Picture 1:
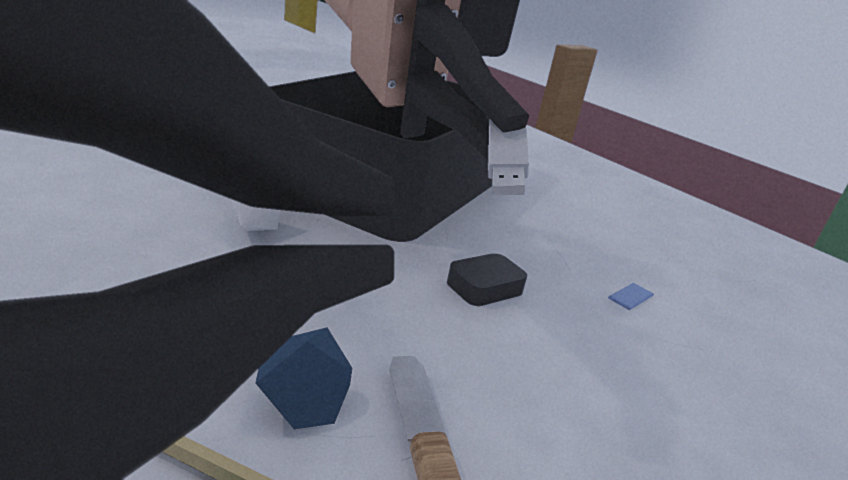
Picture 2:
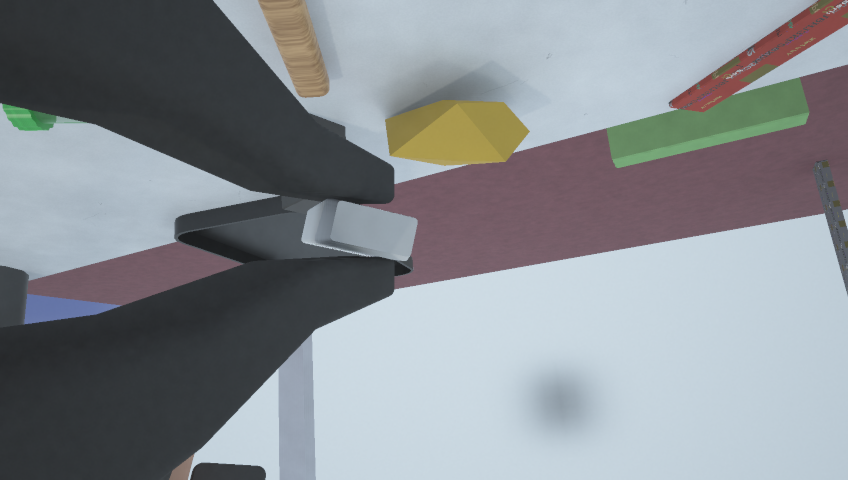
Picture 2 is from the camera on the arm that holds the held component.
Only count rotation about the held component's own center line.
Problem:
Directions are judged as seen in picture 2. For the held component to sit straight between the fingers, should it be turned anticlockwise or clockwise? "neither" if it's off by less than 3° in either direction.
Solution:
Anticlockwise

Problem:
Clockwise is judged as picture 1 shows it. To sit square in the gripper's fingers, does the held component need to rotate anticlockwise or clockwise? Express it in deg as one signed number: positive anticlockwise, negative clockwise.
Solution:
-12.3

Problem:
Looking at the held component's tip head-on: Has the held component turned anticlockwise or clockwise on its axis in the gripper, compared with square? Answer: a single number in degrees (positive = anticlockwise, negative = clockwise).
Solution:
12.3

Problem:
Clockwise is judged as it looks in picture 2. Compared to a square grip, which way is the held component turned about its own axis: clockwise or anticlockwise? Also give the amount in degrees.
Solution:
12.3° clockwise
